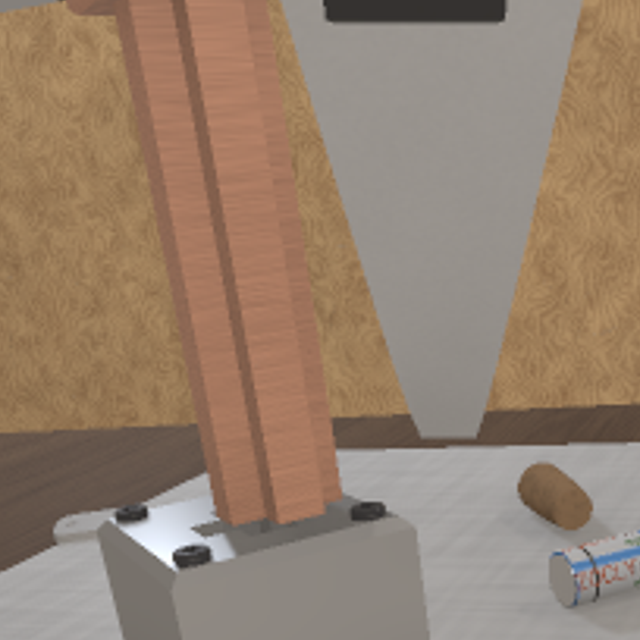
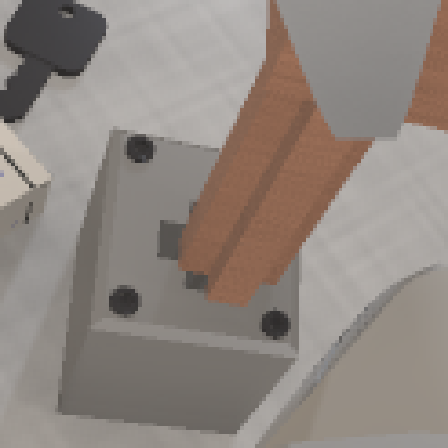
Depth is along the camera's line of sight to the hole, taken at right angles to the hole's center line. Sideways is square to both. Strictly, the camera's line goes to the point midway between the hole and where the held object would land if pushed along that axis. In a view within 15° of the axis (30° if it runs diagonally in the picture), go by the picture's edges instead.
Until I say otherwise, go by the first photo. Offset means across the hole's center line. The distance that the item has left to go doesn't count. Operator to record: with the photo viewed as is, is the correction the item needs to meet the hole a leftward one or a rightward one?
Leftward
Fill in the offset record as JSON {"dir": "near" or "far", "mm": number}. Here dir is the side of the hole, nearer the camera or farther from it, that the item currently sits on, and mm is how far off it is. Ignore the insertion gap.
{"dir": "near", "mm": 1.5}
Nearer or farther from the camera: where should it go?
farther
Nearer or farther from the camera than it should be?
nearer
